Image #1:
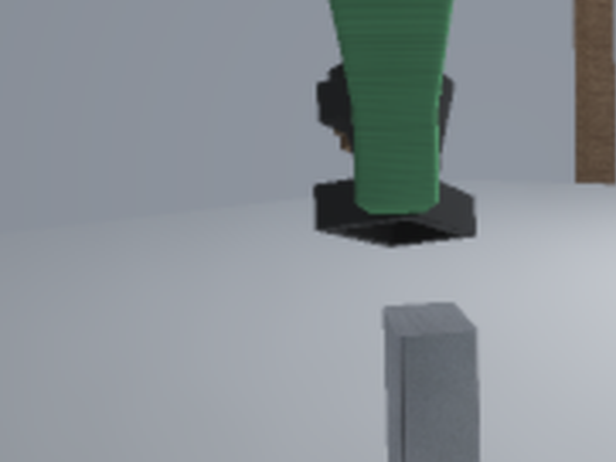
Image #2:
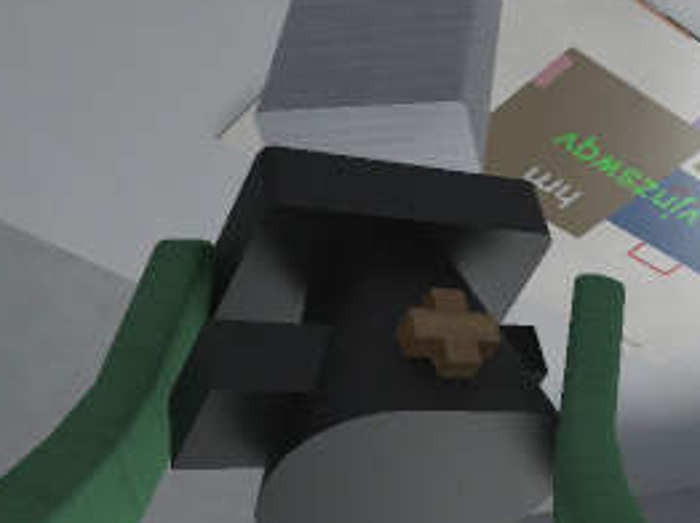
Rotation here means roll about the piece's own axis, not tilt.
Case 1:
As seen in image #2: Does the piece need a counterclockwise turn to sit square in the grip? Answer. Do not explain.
yes

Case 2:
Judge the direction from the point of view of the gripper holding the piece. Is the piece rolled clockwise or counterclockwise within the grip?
clockwise

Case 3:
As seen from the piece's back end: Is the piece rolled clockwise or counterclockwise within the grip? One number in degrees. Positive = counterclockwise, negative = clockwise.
-23
